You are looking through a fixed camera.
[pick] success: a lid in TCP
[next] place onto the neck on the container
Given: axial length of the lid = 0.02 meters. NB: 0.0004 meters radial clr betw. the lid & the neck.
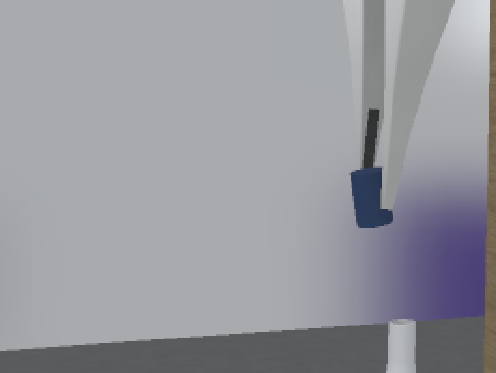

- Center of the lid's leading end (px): (375, 223)
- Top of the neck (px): (402, 321)
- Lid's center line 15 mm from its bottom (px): (370, 184)
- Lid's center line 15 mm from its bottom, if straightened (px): (376, 183)
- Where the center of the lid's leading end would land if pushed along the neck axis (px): (373, 317)

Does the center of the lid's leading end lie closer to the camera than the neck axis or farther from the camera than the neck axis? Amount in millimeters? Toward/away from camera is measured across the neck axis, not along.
Unclear from this view: somewhere between 0 mm and 14 mm farther. A closer look or another angle would help.

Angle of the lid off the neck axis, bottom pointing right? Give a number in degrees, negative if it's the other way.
8

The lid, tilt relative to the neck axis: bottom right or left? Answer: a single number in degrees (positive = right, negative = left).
8

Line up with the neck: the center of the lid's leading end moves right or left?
Right

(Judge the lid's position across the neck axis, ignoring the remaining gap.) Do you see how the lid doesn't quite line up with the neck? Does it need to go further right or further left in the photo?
It needs to go further right.

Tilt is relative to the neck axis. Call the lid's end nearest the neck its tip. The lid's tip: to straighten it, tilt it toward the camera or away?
Toward, by 6°.

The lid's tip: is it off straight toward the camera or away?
Away, by 6°.
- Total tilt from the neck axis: 10 degrees
